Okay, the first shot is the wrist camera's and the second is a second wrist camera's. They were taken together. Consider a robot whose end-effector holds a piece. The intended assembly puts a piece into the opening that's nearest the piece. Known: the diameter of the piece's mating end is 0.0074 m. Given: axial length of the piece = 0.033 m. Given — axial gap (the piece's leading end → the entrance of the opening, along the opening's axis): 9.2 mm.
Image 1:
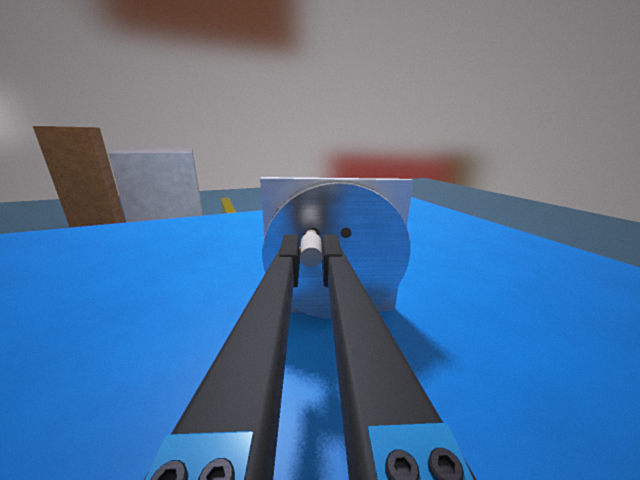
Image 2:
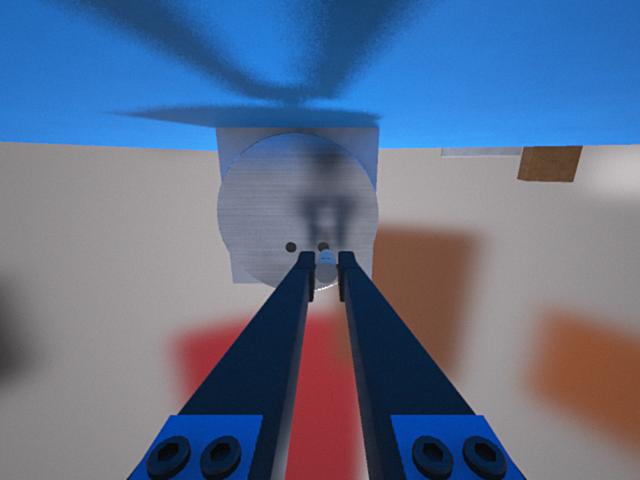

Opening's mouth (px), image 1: [314, 232]
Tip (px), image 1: [311, 234]
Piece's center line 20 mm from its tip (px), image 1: [311, 247]
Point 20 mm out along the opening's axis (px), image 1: [314, 243]
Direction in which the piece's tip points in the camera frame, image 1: [-0.05, -0.41, 0.91]
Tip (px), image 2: [326, 254]
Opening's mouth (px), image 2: [323, 247]
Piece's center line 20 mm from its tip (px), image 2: [326, 264]
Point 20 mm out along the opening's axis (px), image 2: [322, 257]
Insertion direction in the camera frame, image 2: [0.00, -0.30, 0.95]
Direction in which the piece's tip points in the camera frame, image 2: [0.00, -0.27, 0.96]
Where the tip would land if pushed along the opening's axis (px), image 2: [326, 250]
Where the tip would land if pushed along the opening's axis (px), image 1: [311, 230]

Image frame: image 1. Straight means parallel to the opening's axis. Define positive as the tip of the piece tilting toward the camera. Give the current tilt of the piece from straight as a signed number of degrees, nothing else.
2
